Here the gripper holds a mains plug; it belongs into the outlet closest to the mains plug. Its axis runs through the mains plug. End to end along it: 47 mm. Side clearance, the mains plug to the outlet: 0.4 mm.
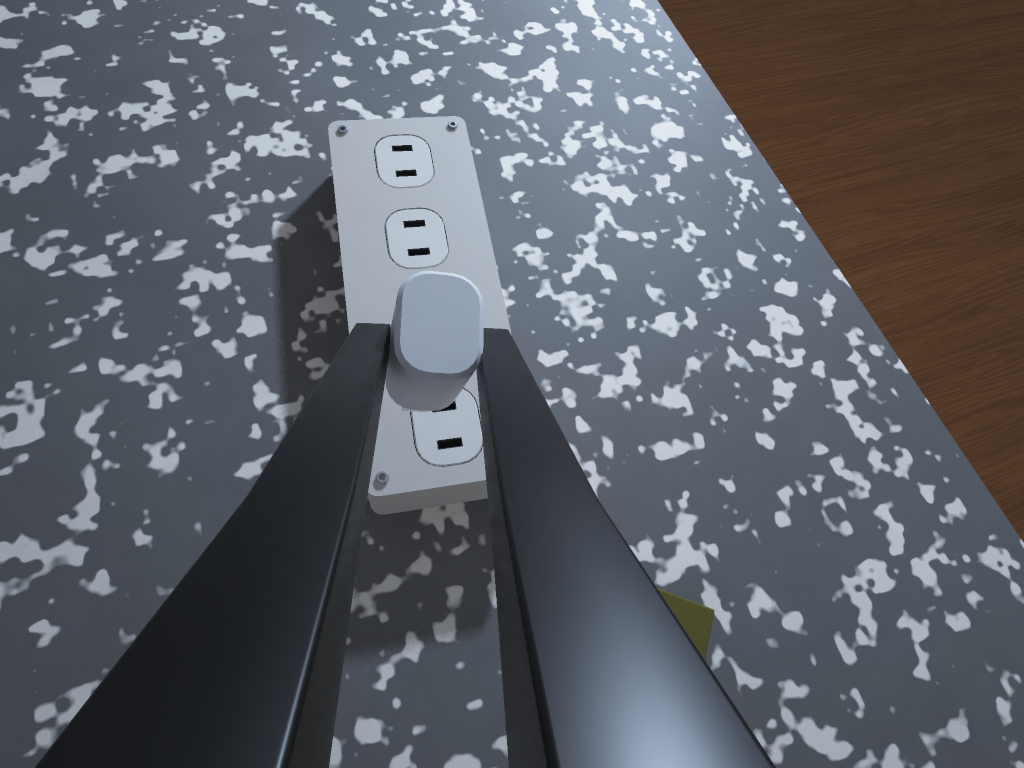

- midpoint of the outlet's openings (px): (446, 424)
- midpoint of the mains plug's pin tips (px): (415, 385)
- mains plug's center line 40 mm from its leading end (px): (436, 334)
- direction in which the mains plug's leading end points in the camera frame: [-0.25, 0.26, 0.93]
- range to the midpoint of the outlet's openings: 20.4 cm
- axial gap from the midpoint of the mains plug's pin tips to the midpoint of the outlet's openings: 37.9 mm
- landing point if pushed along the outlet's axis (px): (416, 435)
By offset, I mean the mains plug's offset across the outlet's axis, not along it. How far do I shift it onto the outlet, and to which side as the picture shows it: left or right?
9.4 mm to the right
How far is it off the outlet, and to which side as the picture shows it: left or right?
9.4 mm to the left
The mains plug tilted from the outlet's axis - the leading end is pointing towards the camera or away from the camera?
away
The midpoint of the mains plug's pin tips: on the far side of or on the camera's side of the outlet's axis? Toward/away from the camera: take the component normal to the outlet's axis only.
camera's side
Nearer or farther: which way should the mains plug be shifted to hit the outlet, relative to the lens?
Farther
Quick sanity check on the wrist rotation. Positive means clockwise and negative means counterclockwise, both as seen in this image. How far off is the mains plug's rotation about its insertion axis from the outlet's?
10°
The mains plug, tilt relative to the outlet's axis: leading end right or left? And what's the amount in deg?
left, 7°
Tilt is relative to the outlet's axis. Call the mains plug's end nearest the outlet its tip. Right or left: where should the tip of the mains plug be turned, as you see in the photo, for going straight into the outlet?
right
